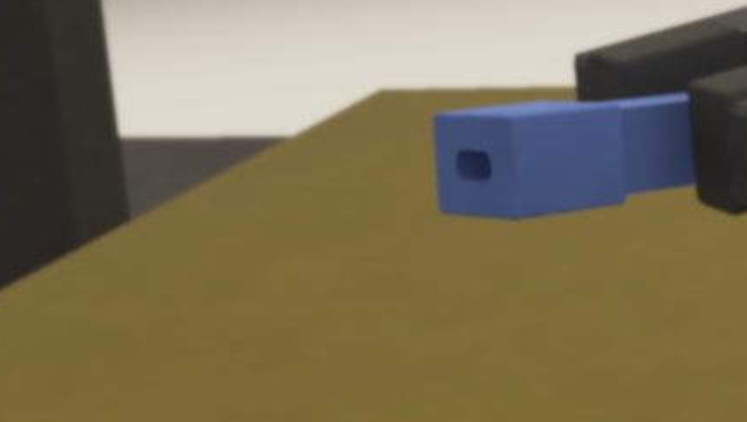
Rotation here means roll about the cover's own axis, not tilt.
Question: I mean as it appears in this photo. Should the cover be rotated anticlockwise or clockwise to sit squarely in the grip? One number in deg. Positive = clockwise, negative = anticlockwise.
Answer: 10
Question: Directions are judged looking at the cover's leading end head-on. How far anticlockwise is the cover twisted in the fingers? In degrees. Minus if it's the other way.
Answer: 10
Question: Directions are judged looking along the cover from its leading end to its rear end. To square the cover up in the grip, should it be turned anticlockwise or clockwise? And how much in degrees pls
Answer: 10° clockwise
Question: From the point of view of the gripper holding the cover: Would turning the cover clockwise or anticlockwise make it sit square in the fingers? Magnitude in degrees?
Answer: 10° anticlockwise
